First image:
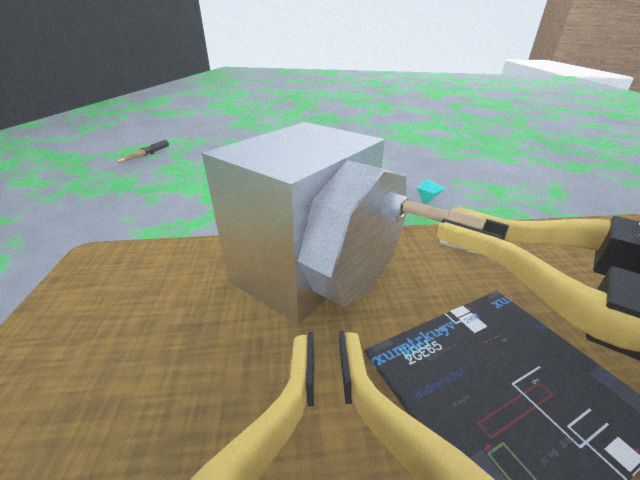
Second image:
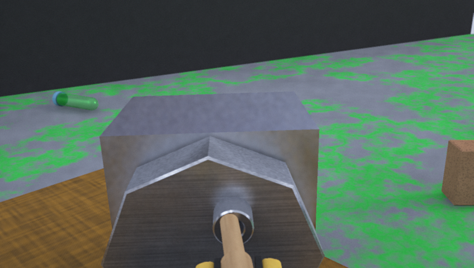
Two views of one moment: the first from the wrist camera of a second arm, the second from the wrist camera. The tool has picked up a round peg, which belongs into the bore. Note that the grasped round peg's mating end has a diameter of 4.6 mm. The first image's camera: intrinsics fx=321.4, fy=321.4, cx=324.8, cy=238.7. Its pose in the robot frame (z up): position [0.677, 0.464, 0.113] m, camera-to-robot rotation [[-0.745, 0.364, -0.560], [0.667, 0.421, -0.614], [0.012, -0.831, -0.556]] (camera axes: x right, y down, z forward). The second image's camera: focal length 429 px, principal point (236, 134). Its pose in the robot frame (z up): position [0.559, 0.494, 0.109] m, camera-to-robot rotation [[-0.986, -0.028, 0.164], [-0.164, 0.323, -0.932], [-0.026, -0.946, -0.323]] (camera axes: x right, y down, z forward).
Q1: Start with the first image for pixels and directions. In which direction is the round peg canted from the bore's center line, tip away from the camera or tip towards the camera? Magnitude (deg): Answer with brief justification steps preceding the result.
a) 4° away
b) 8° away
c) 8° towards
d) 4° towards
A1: If it were straight, the round peg would be seen about 71° from end-on
It's seen about 75° from end-on
Its back end leans 75 - 71 = 4° away from the camera, so its tip points towards the camera
Final answer: d

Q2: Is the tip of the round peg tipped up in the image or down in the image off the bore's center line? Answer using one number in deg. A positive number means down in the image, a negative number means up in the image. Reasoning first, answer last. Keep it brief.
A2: Tip at (404, 205)
20 mm back along its center line: (455, 219)
If it were straight, that would be at (454, 221)
The difference has a component of 2.0 px up in the image
At about 2.78 px/mm, that's 2.0 / 2.78 = 0.7 mm
Its back end leans asin(0.7 / 20) = 2° that way, so its tip points down in the image
Final answer: 2

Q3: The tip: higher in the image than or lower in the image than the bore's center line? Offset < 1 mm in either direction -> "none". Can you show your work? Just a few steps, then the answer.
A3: Tip at (404, 205), bore at (403, 209)
Gap along the axis ≈ 0.3 mm
Pushed straight in, it lands at (403, 205)
Its miss has a component of 4.3 px up in the image
Scale that way ≈ 2.54 px/mm
Offset = 4.3 / 2.54 = 1.7 mm
Final answer: higher

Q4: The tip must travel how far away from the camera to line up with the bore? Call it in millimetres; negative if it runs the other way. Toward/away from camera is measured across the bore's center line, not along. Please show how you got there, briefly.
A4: The first image: tip at (404, 205), bore at (403, 209)
The second image: tip at (229, 221), bore at (233, 229)
Let g be the gap along the axis, d the offset away from the first image's camera, and s the offset downward in the first image
s ≈ -1.7 mm
In the first image it looks -0.4 mm out along the axis: 0.95 g + 0.32 d = -0.4
In the second image it looks -1.0 mm across the axis (right is positive): 0.87 d - 0.48 s = -1.0
Solving: g = 0.3 mm, d = -2.1 mm
Final answer: 2.1
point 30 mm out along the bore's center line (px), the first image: (481, 234)
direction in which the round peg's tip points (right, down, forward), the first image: [-0.84, -0.31, 0.44]
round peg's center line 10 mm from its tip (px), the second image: (232, 243)
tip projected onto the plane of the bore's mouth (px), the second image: (229, 220)

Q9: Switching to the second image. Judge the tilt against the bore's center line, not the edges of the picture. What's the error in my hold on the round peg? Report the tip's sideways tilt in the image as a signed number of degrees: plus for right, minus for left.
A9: -4°

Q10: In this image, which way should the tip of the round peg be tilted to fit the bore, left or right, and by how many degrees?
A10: Right, 4 degrees
